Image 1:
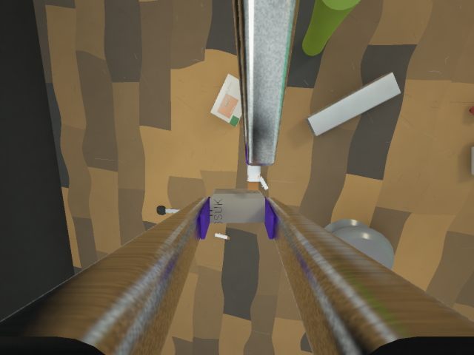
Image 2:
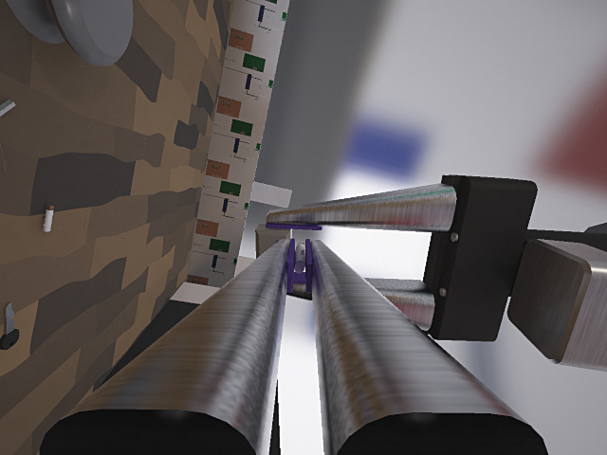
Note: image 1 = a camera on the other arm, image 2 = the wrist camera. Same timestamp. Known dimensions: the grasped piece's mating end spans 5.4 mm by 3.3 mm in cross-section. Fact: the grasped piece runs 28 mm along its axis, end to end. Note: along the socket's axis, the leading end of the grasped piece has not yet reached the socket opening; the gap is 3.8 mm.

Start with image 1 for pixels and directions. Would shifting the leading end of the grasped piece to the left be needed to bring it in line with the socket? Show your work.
Tip at [253, 189], socket at [250, 192]
Gap along the axis ≈ 3.8 mm
Pushed straight in, it lands at [253, 196]
Its miss has a component of 2.9 px to the right
Scale that way ≈ 1.84 px/mm
Offset = 2.9 / 1.84 = 1.6 mm
=> Yes
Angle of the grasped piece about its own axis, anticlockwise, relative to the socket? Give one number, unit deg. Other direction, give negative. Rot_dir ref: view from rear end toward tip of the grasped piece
-15
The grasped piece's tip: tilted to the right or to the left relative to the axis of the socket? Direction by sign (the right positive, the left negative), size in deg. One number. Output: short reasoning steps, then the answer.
Tip at [253, 189]
10 mm back along its center line: [253, 170]
If it were straight, that would be at [253, 170]
The difference has a component of 0.2 px to the right
At about 1.97 px/mm, that's 0.2 / 1.97 = 0.1 mm
Its rear end leans asin(0.1 / 10) = 1° that way, so its tip points to the left
=> -1
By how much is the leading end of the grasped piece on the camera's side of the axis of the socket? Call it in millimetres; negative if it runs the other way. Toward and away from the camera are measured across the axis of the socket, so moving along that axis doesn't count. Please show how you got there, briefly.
Image 1: tip at [253, 189], socket at [250, 192]
Image 2: tip at [300, 246], socket at [279, 244]
Let g be the gap along the axis, d the offset away from image 1's camera, and s the offset to the right in image 1
s ≈ 1.6 mm
In image 1 it looks 1.3 mm out along the axis: 0.98 g + 0.21 d = 1.3
In image 2 it looks 11.0 mm across the axis (right is positive): -0.98 d - 0.19 s = 11.0
Solving: g = 3.8 mm, d = -11.5 mm
=> 11.5
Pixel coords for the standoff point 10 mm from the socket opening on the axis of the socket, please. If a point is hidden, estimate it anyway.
[250, 174]
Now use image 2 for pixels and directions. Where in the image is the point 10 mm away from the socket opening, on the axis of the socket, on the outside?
[277, 250]
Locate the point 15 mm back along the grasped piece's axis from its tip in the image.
[300, 256]
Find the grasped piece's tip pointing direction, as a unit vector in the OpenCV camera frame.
[-0.01, -0.25, 0.97]
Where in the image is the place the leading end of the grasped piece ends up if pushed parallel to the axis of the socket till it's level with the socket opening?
[300, 244]
